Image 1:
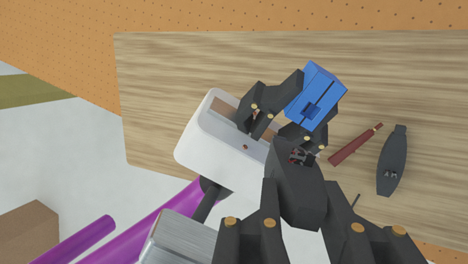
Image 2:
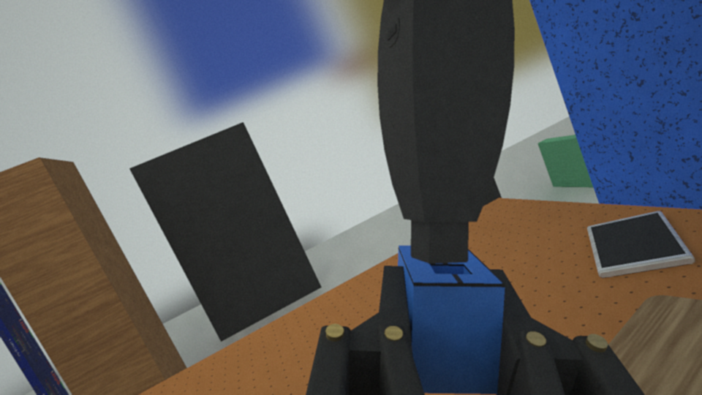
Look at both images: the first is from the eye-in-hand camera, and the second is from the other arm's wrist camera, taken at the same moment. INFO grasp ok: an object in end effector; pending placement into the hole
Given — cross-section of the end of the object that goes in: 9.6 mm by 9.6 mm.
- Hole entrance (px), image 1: [310, 111]
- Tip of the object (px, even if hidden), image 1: [277, 141]
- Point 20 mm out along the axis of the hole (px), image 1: [316, 124]
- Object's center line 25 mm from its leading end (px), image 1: [283, 157]
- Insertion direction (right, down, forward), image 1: [0.07, -0.47, 0.88]
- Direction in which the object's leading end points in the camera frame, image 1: [-0.01, -0.36, 0.93]
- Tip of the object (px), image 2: [438, 260]
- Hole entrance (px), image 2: [450, 267]
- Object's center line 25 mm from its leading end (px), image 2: [439, 151]
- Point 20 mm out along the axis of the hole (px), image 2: [453, 202]
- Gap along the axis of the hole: 10.9 mm
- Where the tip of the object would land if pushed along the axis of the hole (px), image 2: [436, 305]
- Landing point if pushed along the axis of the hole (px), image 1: [276, 134]

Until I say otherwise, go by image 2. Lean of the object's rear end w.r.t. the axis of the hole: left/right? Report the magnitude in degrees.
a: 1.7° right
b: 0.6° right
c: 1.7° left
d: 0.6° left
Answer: c

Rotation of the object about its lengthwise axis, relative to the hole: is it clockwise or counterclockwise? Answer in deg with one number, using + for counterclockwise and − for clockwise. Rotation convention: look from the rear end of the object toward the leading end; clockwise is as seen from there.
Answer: 15.8

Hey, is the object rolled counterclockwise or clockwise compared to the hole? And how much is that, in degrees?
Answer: 15.8° counterclockwise

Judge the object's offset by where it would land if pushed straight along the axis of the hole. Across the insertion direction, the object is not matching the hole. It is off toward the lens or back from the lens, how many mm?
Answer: Toward the lens, 30.0 mm.

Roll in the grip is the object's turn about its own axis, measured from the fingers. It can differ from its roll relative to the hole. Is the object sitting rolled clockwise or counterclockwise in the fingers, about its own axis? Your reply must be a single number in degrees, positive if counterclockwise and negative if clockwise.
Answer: -13.4

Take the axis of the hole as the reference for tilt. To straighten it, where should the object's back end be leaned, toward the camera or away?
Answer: It should be leaned toward the camera.

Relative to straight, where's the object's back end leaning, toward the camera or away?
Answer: It's leaning away from the camera.
